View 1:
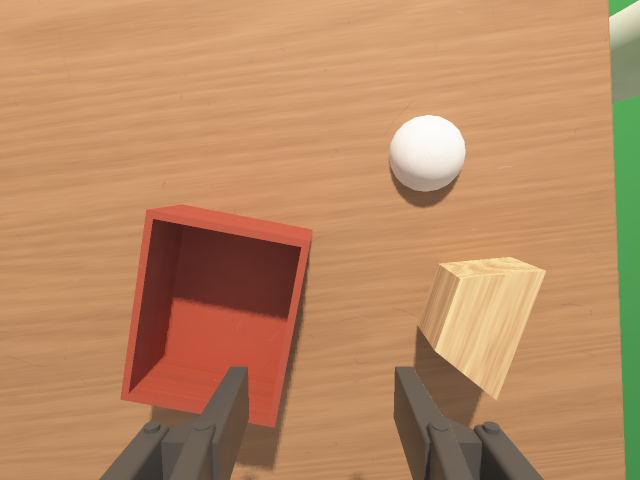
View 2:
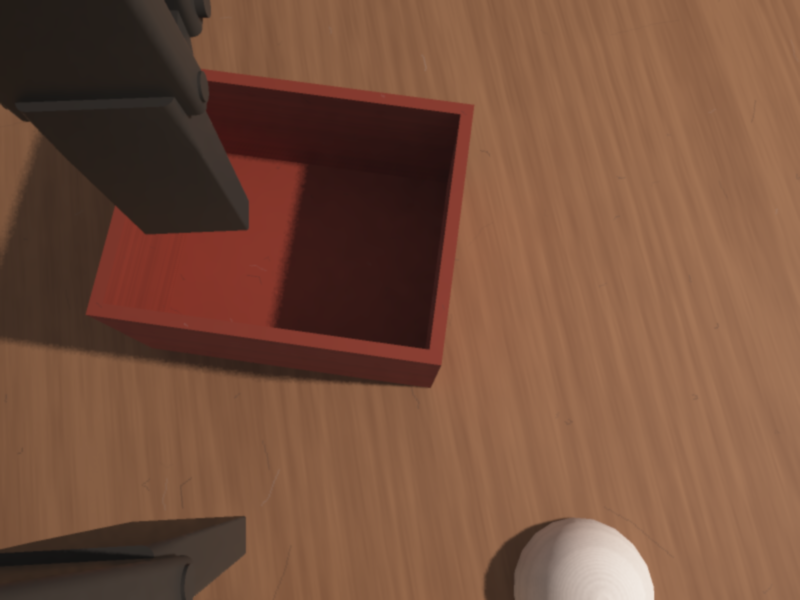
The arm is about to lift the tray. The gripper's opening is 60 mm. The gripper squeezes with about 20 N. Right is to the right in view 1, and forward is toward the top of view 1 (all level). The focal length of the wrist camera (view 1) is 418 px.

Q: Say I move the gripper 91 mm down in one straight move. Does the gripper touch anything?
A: No

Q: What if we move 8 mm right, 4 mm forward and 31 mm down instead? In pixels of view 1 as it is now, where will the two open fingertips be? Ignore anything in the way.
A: (275, 353) and (399, 353)

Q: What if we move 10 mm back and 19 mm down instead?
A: (256, 392) and (386, 392)

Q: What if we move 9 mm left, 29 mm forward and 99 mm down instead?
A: (259, 272) and (353, 272)

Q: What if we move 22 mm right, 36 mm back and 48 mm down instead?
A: (306, 411) and (418, 412)

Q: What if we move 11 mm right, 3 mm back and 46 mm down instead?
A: (284, 354) and (399, 354)

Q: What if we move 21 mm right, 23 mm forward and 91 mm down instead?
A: (306, 285) and (403, 285)

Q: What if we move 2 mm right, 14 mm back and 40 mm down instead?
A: (266, 379) and (384, 379)

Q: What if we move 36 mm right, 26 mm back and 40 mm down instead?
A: (332, 402) and (449, 402)
